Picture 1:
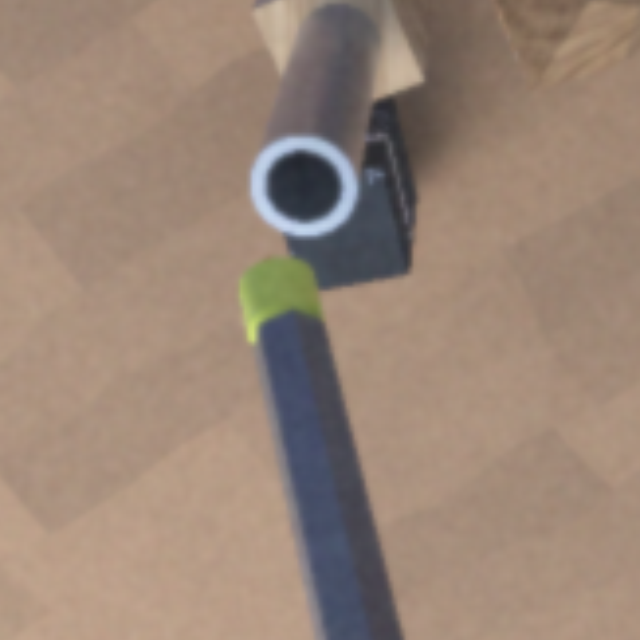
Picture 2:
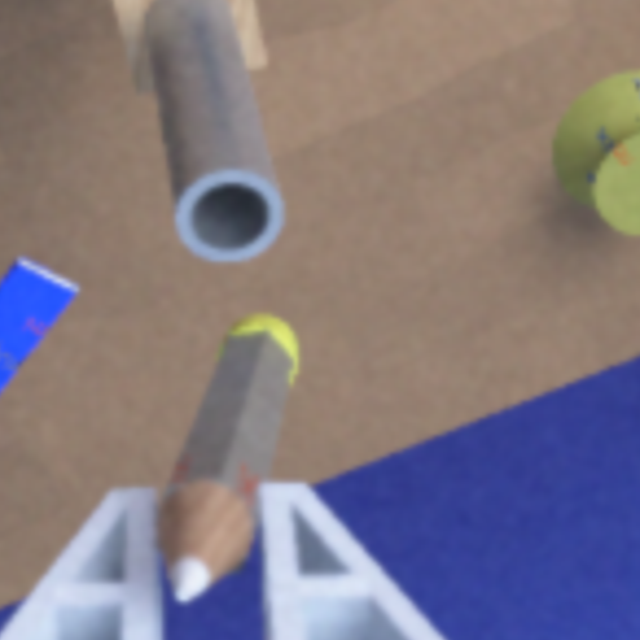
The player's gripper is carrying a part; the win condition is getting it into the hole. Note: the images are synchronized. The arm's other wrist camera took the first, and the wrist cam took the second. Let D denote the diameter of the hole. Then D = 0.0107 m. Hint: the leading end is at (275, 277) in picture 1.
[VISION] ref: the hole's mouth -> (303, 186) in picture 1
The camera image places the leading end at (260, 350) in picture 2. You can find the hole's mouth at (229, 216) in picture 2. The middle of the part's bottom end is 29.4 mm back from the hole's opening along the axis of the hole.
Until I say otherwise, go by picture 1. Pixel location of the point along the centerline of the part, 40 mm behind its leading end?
(339, 553)
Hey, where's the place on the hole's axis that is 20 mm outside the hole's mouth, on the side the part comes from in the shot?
(288, 249)
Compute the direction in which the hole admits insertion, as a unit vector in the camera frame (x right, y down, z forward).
[0.07, -0.50, 0.86]
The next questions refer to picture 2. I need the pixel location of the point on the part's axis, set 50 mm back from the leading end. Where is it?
(227, 453)
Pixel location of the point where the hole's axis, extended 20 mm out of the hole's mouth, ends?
(247, 301)
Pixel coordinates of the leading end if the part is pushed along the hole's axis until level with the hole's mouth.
(232, 221)
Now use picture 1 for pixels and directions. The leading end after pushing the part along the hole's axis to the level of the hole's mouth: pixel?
(299, 182)
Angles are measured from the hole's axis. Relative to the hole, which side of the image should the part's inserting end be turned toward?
Right
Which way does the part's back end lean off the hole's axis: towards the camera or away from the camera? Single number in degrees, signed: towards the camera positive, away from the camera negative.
-18
